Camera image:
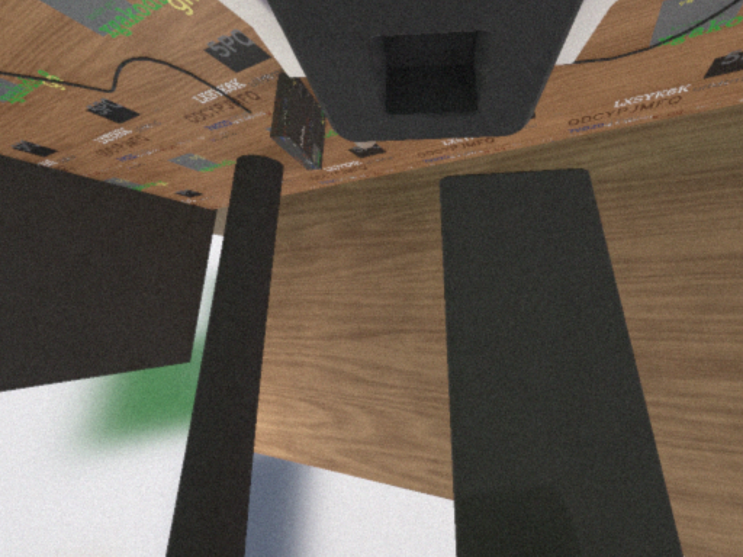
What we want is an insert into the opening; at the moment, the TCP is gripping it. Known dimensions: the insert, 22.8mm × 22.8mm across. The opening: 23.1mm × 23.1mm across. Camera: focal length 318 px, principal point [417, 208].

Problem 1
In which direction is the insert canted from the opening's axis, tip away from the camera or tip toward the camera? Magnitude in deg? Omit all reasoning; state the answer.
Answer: away, 0.6°

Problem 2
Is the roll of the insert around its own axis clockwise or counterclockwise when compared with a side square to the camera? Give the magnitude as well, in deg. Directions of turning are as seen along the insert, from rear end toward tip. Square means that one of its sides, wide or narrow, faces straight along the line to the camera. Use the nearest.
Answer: clockwise, 11.2°

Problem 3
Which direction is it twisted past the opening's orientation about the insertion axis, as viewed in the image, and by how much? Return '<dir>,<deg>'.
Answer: counterclockwise,2.3

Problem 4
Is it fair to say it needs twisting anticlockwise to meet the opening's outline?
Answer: No
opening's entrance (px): [431, 82]
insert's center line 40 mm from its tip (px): [535, 465]
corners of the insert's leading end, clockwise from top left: [442, 175], [586, 167], [546, 217], [444, 221]
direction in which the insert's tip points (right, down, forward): [-0.02, -0.93, 0.37]
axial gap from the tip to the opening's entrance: 28.0 mm
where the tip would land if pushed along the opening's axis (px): [488, 80]
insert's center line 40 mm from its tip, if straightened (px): [533, 464]
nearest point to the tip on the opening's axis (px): [435, 200]
